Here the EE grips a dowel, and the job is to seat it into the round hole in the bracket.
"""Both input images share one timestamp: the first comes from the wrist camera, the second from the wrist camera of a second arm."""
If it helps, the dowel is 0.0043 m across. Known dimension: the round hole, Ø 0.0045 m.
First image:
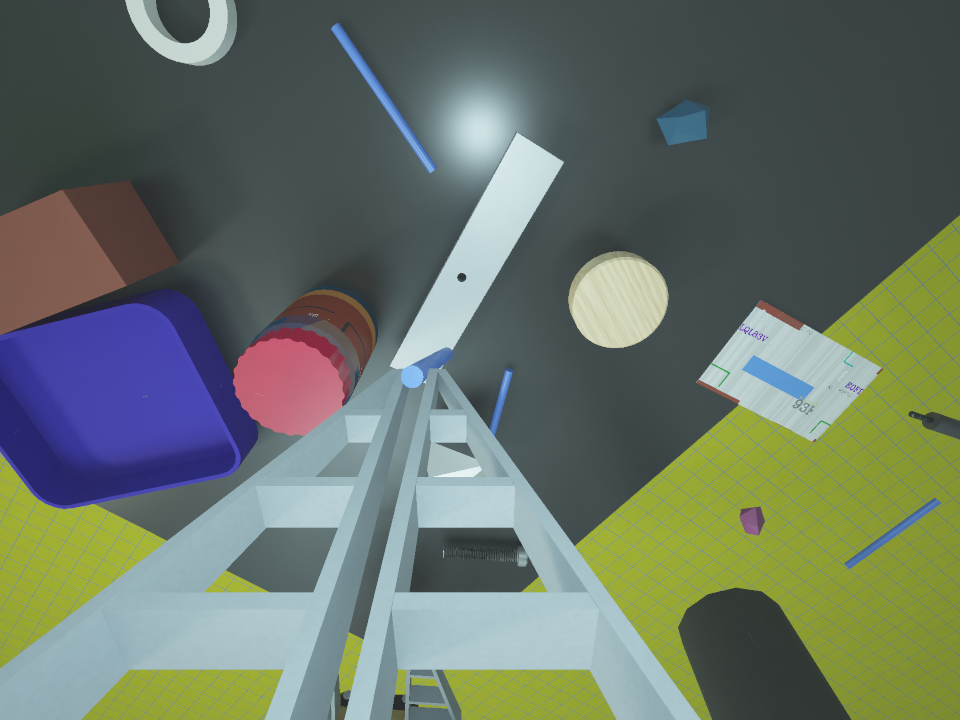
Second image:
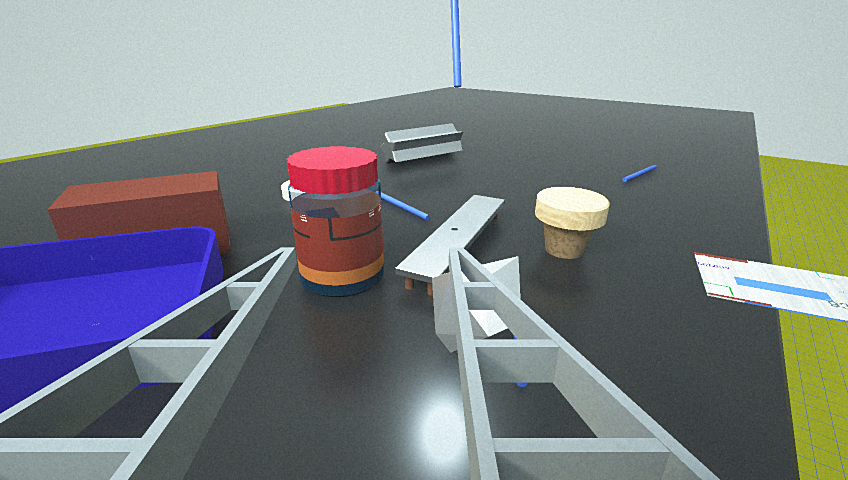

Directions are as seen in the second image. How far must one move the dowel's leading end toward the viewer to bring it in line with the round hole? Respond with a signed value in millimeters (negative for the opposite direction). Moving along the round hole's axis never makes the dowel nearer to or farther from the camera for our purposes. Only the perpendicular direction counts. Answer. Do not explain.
-2.2
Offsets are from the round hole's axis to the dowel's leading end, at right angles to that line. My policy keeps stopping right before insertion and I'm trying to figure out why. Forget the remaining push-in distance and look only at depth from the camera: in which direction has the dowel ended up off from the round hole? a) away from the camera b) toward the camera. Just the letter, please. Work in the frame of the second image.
b
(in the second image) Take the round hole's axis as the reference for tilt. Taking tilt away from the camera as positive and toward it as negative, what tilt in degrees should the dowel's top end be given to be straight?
-20°
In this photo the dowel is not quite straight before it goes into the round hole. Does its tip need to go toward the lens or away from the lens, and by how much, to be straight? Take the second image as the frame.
Away from the lens, 20°
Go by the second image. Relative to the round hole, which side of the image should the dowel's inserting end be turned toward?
Left
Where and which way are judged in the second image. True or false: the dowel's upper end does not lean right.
true
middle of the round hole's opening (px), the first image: [461, 277]
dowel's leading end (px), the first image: [446, 353]
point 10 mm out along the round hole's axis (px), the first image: [461, 283]
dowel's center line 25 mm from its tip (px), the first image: [437, 359]
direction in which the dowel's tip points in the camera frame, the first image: [0.03, -0.08, 1.00]
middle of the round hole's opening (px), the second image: [454, 229]
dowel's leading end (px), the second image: [457, 86]
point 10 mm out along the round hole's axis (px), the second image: [455, 214]
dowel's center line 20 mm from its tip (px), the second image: [456, 48]
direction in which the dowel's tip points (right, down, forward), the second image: [0.05, 0.99, 0.10]
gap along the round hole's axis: 86.3 mm
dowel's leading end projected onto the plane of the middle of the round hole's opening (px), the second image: [451, 230]
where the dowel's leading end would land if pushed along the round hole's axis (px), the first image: [457, 281]
